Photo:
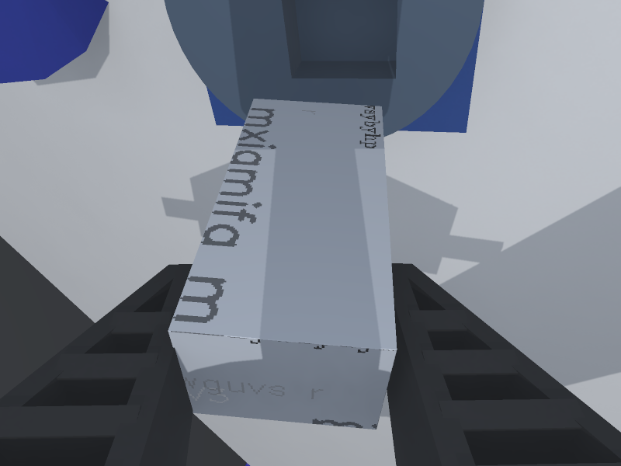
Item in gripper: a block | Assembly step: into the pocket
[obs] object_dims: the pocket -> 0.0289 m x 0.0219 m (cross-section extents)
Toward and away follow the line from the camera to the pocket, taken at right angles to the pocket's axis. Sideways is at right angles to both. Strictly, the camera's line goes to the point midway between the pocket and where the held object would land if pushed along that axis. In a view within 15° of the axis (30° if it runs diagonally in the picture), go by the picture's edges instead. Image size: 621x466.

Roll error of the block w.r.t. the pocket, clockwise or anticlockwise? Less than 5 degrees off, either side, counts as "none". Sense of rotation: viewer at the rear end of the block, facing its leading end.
Clockwise
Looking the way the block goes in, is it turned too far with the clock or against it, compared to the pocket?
With it
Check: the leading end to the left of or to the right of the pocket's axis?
Right
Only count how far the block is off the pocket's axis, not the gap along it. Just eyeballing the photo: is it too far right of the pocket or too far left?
It's too far right.
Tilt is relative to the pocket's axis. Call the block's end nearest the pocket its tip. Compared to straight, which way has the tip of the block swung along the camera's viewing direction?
Away from the camera
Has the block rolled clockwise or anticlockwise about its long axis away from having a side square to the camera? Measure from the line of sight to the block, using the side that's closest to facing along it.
Anticlockwise
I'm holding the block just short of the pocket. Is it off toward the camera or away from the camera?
It's off away from the camera.
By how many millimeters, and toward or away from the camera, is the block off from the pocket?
11 mm away from the camera.
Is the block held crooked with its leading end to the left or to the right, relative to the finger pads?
Right
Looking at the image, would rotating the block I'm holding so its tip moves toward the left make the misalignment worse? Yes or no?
Yes
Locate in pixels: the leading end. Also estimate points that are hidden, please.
(315,143)
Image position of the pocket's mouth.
(340,37)
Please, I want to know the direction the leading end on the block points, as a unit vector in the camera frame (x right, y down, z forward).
[0.08, -0.67, 0.74]
